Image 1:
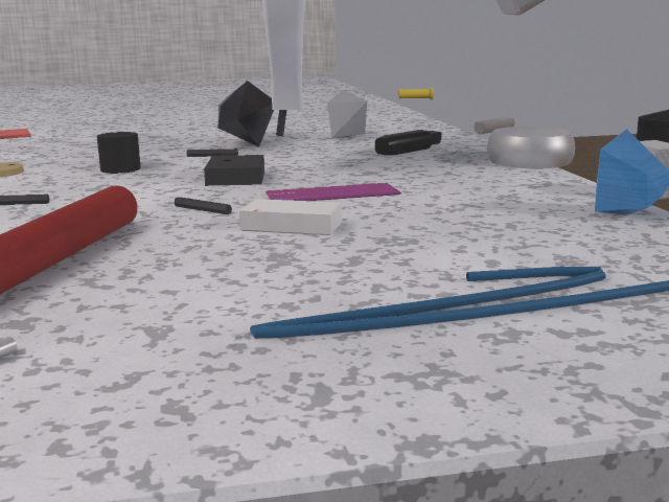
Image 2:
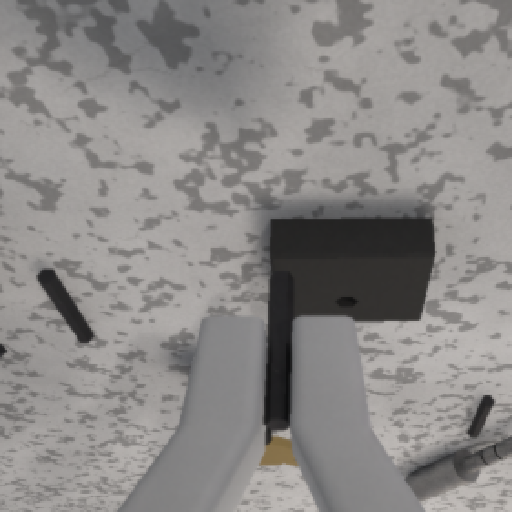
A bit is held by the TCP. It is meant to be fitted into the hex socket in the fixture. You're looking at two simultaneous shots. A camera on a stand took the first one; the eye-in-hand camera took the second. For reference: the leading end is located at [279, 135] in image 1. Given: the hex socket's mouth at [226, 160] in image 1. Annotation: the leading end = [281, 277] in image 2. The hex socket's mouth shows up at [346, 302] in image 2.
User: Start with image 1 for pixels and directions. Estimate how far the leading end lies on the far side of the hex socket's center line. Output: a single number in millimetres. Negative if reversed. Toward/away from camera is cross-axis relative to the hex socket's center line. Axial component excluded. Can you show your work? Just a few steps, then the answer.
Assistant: Image 1: leading end at [279, 135], hex socket at [226, 160]
Image 2: leading end at [281, 277], hex socket at [346, 302]
Let g be the gap along the axis, d the offset away from image 1's camera, and s the offset to the right in image 1
s ≈ 27.7 mm
In image 1 it looks 11.8 mm out along the axis: 0.98 g + 0.17 d - 0.01 s = 11.8
In image 2 it looks -11.6 mm across the axis (right is positive): -1.0 d - 0.04 s = -11.6
Solving: g = 10.5 mm, d = 10.5 mm
Answer: 10.5
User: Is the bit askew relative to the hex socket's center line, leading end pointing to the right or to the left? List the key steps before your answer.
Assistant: Leading end at [279, 135]
10 mm back along its center line: [282, 116]
If it were straight, that would be at [279, 116]
The difference has a component of 3.2 px to the right
At about 1.93 px/mm, that's 3.2 / 1.93 = 1.7 mm
Its back end leans asin(1.7 / 10) = 10° that way, so its leading end points to the left
Answer: left
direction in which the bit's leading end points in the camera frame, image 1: [-0.15, 0.94, 0.30]
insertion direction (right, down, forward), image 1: [0.02, 0.96, 0.29]
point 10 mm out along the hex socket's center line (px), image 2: [347, 342]
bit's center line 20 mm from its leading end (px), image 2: [279, 370]
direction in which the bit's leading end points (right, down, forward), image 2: [-0.02, -0.77, 0.63]
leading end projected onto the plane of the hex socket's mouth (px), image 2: [283, 230]
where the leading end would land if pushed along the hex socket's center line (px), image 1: [280, 155]
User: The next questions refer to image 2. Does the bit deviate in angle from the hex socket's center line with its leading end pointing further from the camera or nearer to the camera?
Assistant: further
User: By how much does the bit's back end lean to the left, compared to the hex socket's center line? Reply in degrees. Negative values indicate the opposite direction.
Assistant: -1
